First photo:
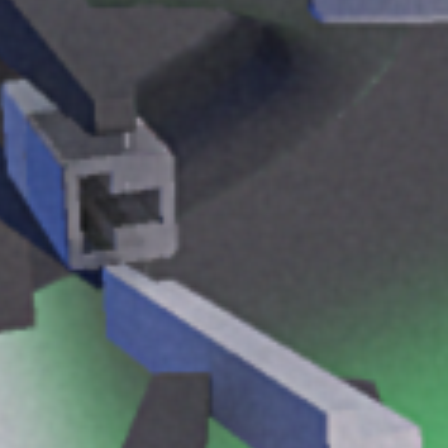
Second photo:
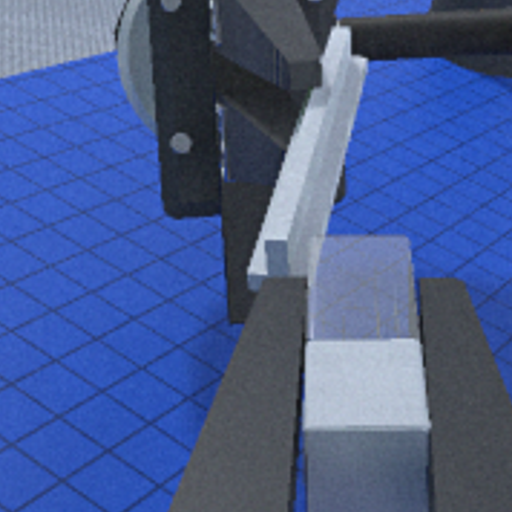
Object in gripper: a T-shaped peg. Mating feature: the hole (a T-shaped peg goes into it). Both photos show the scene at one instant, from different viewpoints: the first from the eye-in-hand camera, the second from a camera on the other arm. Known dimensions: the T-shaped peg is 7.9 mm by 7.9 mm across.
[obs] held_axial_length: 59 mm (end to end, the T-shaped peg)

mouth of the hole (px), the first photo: (120, 210)
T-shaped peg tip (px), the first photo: (138, 297)
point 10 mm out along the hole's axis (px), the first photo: (144, 241)
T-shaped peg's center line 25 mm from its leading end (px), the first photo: (219, 350)
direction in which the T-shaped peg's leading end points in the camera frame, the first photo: [-0.37, -0.10, 0.93]
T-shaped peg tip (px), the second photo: (277, 265)
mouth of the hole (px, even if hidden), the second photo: (358, 277)
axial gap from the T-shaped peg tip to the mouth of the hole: 0.7 mm
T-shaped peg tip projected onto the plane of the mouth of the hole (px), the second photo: (277, 268)
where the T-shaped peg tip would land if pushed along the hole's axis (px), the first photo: (137, 295)
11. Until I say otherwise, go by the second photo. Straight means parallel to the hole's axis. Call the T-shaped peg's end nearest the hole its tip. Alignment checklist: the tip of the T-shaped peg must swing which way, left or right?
right
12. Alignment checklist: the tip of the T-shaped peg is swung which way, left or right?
left
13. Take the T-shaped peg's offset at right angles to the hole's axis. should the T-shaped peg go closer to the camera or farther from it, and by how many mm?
farther from the camera, 1.2 mm
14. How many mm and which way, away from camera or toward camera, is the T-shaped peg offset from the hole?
1.2 mm toward the camera.
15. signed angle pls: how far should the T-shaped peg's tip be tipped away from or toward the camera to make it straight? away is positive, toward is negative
-4°
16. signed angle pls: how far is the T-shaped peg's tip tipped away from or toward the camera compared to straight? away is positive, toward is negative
+4°
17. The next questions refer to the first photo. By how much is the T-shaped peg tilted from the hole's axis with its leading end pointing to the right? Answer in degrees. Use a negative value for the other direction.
-4
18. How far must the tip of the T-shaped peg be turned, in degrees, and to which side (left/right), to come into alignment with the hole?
4 degrees, right
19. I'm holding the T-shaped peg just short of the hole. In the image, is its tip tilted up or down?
Down
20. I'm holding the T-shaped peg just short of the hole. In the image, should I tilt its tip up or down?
Up
